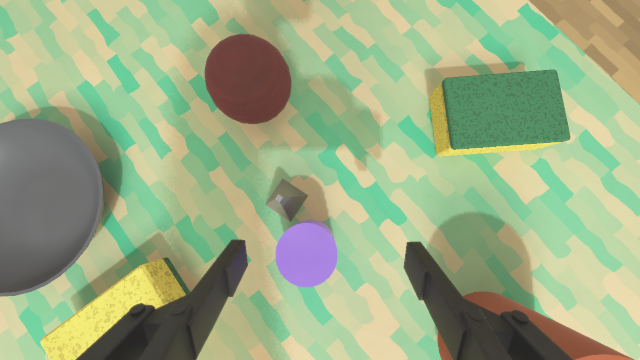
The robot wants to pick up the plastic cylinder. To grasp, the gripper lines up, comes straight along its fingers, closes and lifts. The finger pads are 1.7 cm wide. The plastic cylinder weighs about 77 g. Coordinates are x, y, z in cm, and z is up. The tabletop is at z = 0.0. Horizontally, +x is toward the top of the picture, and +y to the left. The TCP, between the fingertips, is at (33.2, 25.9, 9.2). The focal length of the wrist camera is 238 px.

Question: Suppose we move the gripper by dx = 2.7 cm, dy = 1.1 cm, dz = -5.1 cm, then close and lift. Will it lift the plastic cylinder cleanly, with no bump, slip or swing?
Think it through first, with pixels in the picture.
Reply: Open fingertips: (255, 205) and (368, 206)
Their height above the table: 4.1 cm
Way in: clear.
The fingers overlap it by 1.9 cm from their tips.
They only catch its edge, so the first finger pushes it aside.
Answer: No.

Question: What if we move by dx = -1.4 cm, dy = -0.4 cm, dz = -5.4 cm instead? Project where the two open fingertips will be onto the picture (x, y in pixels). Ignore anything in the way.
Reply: (273, 258) and (388, 259)

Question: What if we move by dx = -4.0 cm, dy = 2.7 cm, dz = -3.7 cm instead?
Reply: (223, 300) and (350, 302)

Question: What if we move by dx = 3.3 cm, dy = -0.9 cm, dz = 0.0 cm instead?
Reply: (263, 194) and (417, 195)

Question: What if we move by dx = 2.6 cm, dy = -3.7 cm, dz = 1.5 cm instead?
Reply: (309, 206) and (486, 207)

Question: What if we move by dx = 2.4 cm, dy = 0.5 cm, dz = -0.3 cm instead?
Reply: (242, 209) and (393, 210)

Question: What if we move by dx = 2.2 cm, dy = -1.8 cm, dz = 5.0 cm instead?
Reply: (253, 215) and (497, 217)

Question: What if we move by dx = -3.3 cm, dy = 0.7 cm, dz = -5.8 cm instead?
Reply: (259, 282) and (372, 283)
